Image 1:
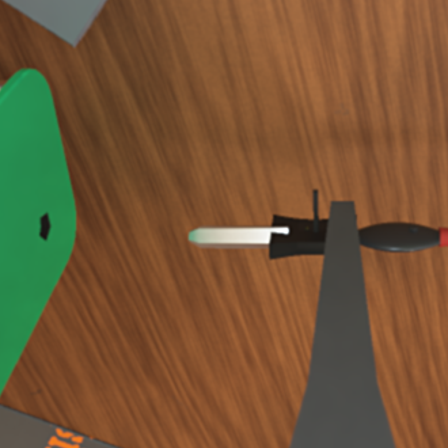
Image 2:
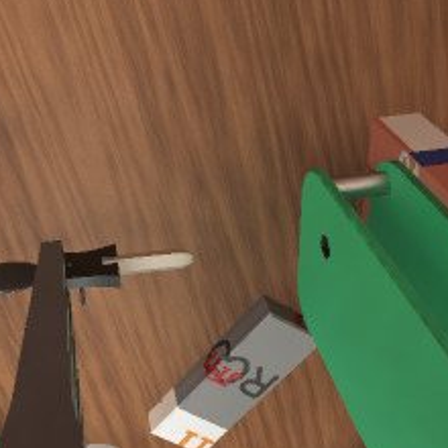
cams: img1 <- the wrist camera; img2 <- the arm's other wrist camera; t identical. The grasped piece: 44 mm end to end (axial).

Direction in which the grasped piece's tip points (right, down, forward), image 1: [-1.00, 0.00, 0.02]
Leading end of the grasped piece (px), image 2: (191,257)
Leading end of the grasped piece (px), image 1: (190,236)
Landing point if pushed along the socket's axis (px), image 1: (45,235)
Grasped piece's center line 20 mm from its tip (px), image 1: (302,236)
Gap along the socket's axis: 25.9 mm

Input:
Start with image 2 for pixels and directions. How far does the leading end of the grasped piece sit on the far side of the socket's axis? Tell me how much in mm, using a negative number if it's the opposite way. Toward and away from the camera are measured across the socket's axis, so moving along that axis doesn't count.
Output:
-1.5

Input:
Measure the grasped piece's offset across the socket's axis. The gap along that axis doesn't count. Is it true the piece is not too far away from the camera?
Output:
Yes
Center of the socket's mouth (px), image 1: (45,226)
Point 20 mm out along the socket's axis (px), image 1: (156,226)
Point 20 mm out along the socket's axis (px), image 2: (221,258)
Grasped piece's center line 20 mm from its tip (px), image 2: (90,268)
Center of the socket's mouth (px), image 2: (325,246)
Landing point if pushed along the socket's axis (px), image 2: (327,242)
